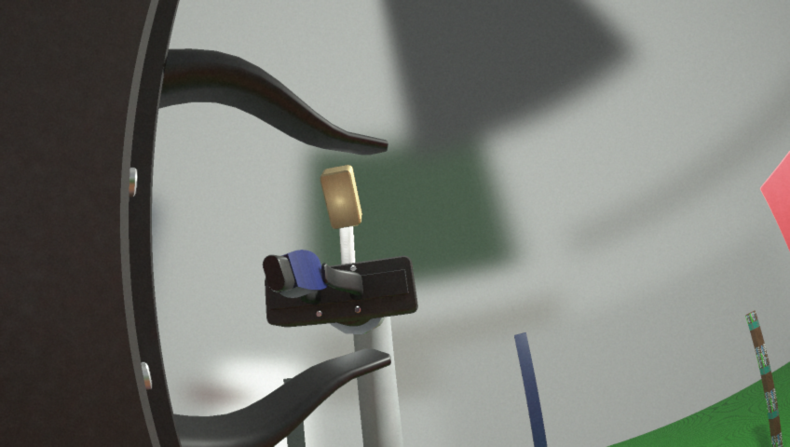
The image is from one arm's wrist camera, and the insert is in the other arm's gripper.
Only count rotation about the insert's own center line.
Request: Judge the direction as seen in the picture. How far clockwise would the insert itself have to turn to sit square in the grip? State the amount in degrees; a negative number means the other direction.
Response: +12
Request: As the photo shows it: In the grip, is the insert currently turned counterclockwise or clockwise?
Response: Counterclockwise
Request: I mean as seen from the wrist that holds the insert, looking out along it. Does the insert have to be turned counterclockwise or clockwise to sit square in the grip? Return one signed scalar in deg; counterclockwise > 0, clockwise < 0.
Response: +12
